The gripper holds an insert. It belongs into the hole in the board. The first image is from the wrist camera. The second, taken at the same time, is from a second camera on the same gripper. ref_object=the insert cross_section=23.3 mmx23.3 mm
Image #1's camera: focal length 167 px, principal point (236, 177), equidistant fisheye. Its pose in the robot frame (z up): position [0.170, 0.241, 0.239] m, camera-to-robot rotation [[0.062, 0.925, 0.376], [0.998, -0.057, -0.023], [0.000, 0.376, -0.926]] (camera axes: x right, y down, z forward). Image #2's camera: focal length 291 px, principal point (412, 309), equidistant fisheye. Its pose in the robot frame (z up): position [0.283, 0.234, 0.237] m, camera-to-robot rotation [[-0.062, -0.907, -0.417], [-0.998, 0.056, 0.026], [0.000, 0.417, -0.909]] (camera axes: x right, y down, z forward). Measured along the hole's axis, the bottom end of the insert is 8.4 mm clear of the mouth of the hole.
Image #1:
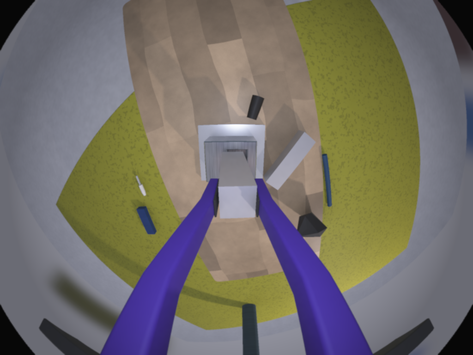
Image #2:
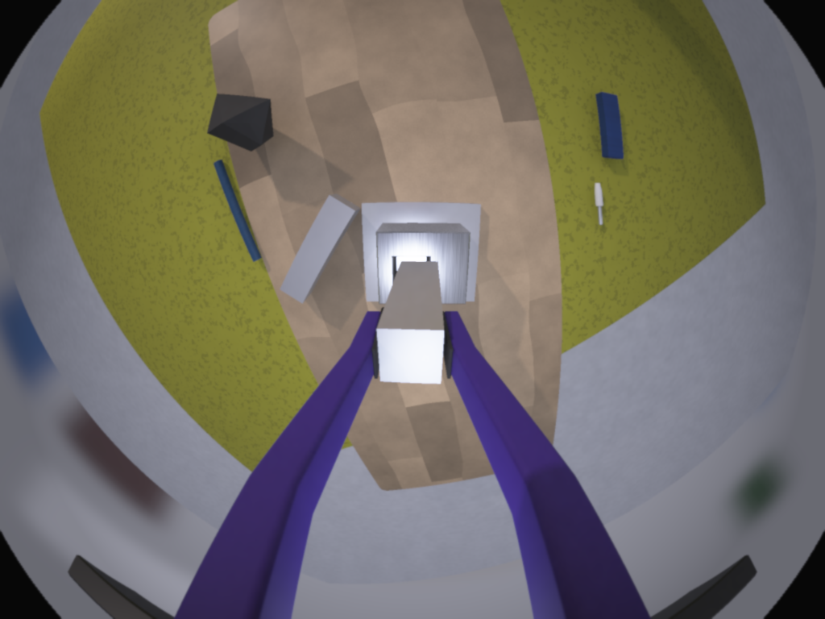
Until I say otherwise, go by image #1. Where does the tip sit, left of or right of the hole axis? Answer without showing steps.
Left
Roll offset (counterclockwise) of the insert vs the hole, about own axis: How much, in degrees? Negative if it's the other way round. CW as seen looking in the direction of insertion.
0
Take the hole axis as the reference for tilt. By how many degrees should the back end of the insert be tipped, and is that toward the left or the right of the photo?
3°, toward the left.
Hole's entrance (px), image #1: (237, 159)
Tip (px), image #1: (232, 161)
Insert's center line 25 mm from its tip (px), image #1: (233, 169)
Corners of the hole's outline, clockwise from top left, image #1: (226, 150), (247, 150), (247, 169), (227, 169)
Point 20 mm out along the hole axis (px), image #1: (237, 165)
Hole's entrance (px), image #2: (411, 274)
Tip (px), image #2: (419, 278)
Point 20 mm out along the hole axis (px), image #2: (411, 284)
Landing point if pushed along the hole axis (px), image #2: (419, 274)
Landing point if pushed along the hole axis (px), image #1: (232, 159)
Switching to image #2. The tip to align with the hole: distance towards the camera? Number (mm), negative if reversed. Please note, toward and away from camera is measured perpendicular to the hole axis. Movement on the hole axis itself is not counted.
+0.3
